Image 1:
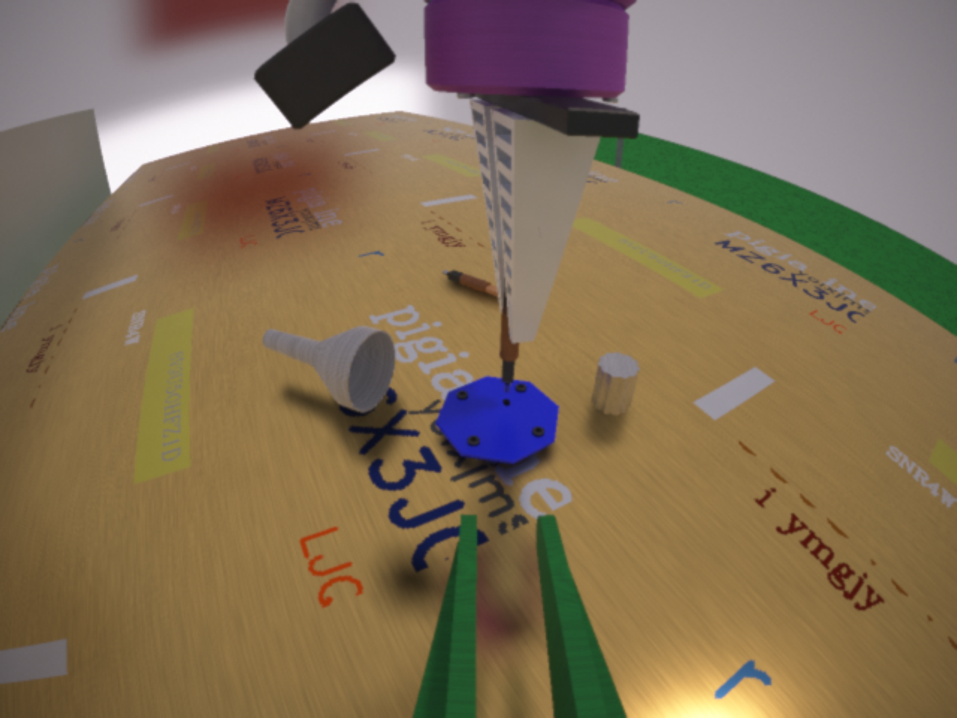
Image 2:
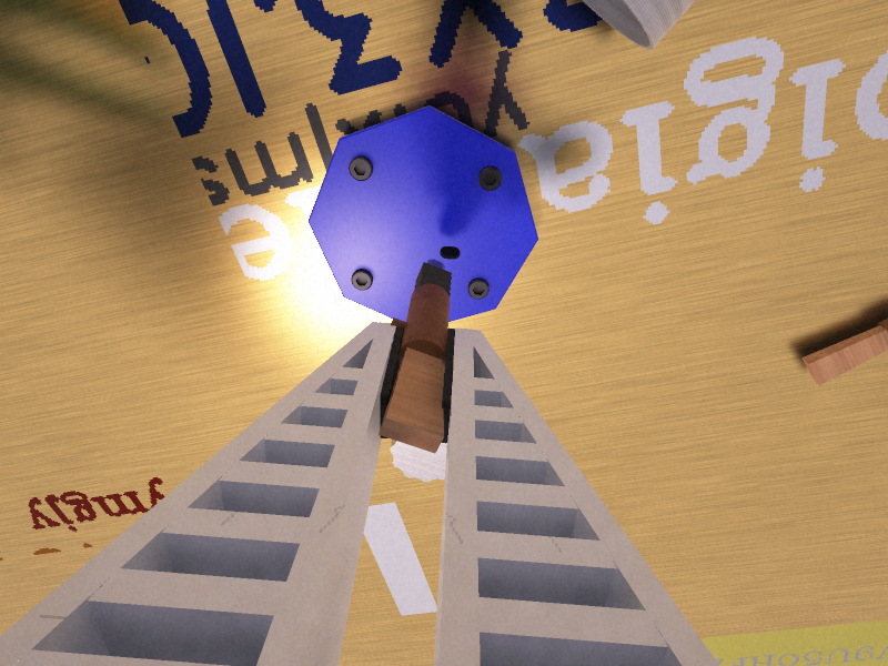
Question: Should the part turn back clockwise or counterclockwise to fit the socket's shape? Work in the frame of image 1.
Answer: counterclockwise
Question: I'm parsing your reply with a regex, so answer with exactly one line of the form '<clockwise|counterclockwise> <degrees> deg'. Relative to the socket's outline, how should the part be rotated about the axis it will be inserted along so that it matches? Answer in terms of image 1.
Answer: counterclockwise 18 deg
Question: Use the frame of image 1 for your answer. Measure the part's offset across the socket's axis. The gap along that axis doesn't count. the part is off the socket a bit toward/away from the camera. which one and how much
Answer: toward, 3.1 mm
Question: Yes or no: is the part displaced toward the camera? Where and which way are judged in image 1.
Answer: Yes
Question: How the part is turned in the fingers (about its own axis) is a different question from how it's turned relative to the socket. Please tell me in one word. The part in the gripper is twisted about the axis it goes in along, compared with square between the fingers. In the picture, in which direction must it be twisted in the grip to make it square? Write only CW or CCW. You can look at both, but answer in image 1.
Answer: CCW
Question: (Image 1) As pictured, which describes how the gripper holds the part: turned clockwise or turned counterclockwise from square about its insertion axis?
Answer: It's held turned clockwise from square.
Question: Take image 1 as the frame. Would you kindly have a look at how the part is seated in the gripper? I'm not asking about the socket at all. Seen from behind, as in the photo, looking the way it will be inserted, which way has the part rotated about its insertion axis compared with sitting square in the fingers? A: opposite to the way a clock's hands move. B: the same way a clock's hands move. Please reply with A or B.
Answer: B
